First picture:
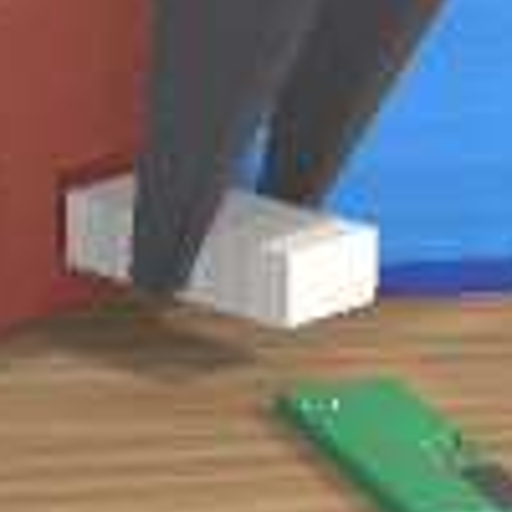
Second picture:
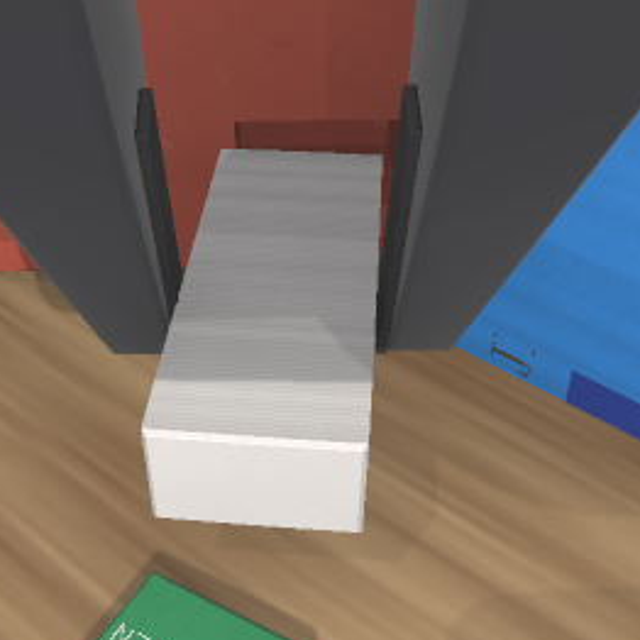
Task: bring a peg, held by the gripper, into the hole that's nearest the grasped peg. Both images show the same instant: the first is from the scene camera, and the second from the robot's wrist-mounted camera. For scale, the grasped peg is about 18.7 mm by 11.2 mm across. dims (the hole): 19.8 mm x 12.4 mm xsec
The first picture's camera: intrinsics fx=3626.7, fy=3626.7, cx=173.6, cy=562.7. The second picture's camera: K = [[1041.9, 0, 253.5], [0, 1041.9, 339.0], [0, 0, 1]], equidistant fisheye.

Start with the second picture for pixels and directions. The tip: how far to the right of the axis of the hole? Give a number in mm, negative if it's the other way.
-2
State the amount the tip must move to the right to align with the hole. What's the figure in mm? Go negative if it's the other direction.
2
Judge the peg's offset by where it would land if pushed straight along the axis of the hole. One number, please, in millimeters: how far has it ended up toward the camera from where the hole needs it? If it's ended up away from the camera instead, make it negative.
-1 mm
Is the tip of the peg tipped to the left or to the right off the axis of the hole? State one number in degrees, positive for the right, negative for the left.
6
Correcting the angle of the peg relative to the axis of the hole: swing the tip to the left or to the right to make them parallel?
left
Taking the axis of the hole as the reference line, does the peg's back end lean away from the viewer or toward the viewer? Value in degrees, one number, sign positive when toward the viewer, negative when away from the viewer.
2
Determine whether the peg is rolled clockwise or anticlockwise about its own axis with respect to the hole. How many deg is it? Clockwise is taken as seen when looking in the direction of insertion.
0 degrees
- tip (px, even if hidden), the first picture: (108, 214)
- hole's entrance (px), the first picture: (99, 198)
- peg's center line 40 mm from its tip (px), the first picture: (300, 269)
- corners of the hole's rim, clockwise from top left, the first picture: (57, 173), (140, 145), (139, 222), (56, 252)
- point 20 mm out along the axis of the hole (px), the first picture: (201, 225)
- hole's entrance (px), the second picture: (318, 164)
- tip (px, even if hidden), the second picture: (301, 190)
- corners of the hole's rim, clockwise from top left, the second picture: (234, 121), (402, 119), (397, 205), (238, 207)
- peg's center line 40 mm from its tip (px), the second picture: (263, 431)
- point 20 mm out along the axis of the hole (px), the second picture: (325, 266)
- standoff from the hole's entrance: 4 mm
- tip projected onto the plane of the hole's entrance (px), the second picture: (300, 173)
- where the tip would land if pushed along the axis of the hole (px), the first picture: (90, 209)
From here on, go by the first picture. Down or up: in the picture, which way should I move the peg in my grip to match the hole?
up
